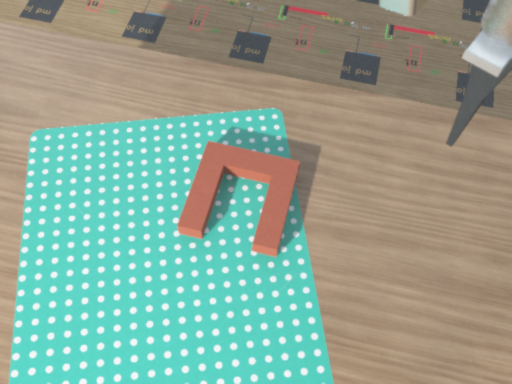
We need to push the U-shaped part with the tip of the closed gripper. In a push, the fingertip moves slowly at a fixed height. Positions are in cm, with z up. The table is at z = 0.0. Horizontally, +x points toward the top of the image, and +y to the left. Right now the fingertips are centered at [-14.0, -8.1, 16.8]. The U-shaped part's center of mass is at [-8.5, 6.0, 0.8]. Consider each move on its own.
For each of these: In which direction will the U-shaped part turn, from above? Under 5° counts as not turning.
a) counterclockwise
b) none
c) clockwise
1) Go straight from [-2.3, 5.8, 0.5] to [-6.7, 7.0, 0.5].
a
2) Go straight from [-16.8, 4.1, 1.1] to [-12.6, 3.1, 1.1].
a
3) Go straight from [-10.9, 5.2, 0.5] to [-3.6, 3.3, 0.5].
a
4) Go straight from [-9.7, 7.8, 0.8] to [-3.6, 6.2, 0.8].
c
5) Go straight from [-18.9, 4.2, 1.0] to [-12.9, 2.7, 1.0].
a
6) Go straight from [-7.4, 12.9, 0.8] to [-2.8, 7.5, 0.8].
c
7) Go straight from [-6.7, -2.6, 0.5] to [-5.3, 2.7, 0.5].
a
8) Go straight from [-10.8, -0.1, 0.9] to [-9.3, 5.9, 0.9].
c
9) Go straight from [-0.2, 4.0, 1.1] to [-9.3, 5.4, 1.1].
c
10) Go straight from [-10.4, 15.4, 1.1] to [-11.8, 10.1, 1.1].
a
